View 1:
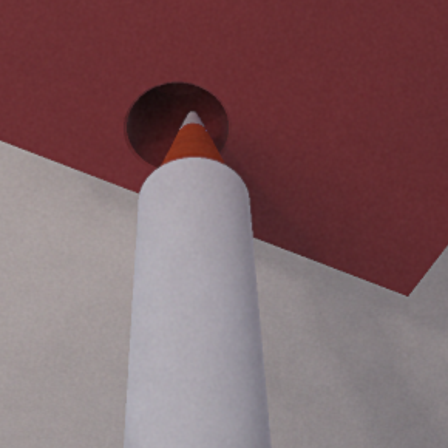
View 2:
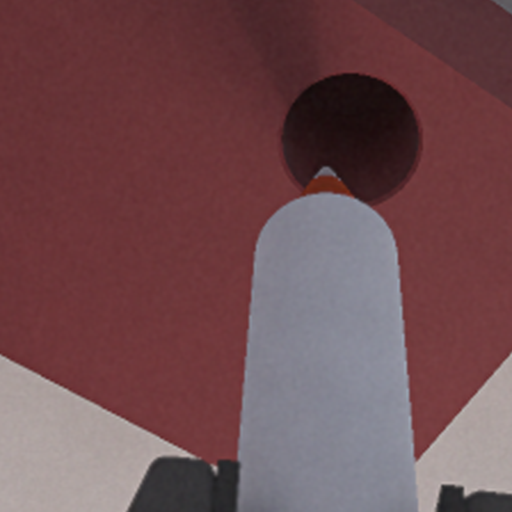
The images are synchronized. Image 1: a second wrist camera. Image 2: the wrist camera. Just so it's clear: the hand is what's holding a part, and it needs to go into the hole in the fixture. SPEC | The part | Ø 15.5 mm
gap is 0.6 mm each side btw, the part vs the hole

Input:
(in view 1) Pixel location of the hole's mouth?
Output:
(177, 130)
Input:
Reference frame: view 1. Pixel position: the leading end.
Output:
(192, 115)
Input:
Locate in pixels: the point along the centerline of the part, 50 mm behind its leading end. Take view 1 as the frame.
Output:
(195, 339)
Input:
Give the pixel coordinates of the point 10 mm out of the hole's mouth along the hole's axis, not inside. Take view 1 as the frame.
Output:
(177, 162)
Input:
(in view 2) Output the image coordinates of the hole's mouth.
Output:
(350, 142)
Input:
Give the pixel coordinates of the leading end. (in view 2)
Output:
(326, 173)
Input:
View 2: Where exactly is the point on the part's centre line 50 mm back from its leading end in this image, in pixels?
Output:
(326, 391)
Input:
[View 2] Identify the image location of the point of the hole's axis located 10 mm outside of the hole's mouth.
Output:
(351, 180)
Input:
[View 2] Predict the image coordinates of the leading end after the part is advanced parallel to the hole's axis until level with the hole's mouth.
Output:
(326, 167)
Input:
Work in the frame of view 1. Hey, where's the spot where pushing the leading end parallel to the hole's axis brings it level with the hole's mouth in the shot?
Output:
(192, 110)
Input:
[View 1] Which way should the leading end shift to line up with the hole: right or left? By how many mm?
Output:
left, 2 mm
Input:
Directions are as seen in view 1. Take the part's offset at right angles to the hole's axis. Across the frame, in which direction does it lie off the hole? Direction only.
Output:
right
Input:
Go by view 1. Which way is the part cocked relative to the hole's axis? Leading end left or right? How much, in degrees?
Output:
0°
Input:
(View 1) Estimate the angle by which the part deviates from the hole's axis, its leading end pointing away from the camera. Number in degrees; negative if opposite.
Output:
-2
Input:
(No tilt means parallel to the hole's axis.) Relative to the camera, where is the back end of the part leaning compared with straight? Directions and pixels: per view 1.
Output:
Away from the camera
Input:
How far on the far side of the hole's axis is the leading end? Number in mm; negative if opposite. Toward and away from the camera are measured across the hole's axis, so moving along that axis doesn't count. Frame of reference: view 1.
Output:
-4
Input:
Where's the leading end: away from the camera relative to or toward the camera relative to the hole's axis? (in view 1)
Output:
toward
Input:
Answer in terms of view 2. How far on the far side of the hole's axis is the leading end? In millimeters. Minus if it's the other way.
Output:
3
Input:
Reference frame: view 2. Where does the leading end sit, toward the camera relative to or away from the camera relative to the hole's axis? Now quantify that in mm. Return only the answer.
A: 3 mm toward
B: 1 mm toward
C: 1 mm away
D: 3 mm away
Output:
D
